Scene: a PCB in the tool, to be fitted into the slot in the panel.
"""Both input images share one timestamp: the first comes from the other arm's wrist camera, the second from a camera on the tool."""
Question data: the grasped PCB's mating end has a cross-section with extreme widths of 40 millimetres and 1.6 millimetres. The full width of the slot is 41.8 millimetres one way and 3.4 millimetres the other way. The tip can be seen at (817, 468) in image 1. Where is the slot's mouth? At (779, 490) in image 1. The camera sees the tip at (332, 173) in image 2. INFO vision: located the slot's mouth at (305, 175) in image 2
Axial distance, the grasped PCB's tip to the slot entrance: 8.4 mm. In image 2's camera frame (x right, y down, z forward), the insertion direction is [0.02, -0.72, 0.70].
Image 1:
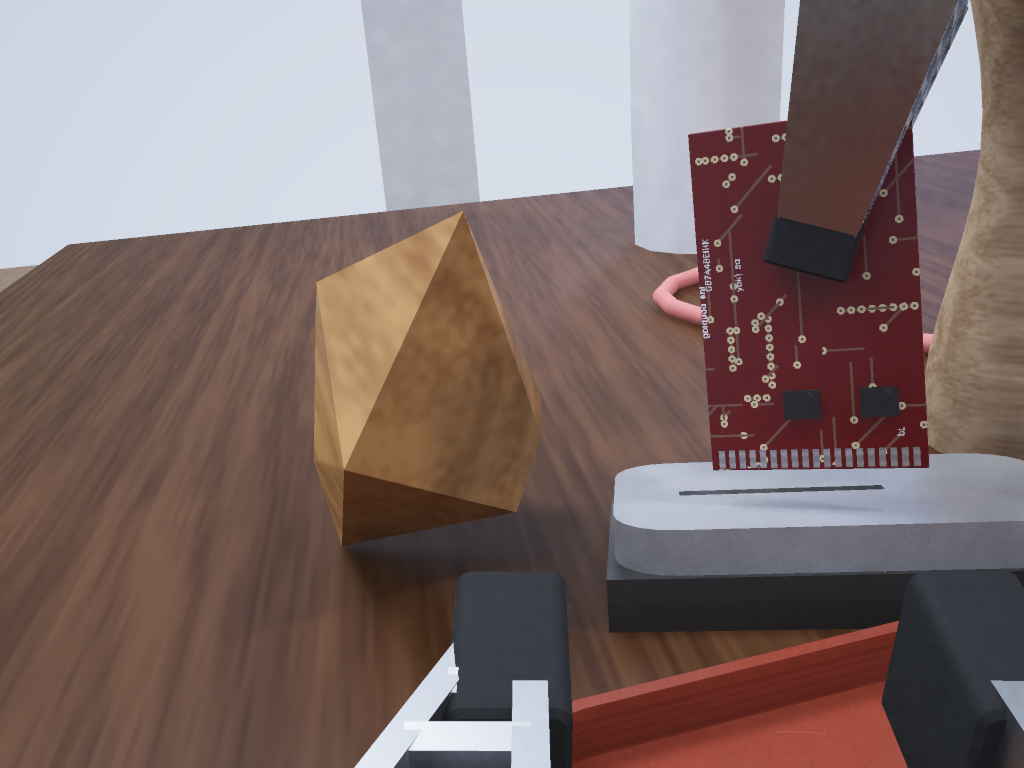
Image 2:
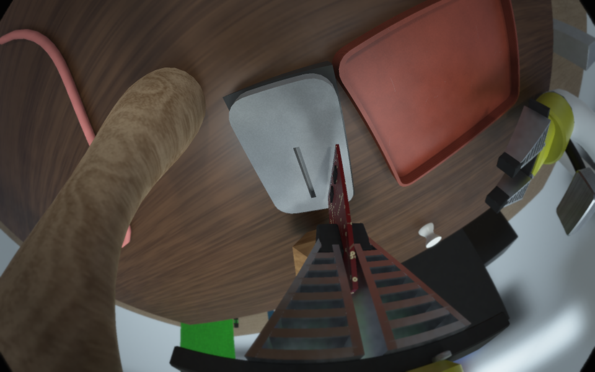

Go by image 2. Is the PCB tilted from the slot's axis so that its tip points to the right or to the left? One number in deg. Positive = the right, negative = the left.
1
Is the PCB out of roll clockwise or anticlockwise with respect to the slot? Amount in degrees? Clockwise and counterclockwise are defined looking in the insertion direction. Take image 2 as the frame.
Clockwise, 16°
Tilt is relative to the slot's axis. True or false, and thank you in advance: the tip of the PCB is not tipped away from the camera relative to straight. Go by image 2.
True
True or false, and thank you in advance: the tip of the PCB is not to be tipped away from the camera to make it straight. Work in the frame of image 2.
False
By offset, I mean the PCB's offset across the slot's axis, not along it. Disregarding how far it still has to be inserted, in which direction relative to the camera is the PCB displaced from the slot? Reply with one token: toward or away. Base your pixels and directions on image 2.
toward
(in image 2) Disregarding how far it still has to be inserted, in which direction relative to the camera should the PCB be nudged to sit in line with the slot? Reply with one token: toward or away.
away
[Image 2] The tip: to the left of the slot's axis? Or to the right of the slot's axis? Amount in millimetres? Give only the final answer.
Right, 15.2 mm
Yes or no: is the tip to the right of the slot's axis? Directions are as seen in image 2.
Yes
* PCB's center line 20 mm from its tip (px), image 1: (811, 365)
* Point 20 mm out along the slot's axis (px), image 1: (777, 396)
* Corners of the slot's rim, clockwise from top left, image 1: (678, 491), (881, 484), (885, 489), (679, 495)
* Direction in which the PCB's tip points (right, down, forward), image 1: [0.10, 0.99, 0.12]
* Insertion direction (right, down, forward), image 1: [0.06, 0.99, 0.15]
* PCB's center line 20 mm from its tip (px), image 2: (336, 203)
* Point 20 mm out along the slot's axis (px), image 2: (306, 201)
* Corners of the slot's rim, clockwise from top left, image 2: (293, 148), (299, 146), (316, 197), (311, 198)
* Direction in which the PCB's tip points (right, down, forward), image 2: [0.04, -0.75, 0.66]
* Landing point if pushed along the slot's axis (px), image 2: (331, 163)
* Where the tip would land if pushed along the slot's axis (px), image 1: (818, 510)
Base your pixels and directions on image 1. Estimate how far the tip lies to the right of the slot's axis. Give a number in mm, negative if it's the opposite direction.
7.3
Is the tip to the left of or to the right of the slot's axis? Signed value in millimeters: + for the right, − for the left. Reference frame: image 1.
7.3
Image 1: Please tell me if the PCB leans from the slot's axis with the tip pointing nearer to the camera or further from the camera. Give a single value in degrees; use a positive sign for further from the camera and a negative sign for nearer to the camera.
-1
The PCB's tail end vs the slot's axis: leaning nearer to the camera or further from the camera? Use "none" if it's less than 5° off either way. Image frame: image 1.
none
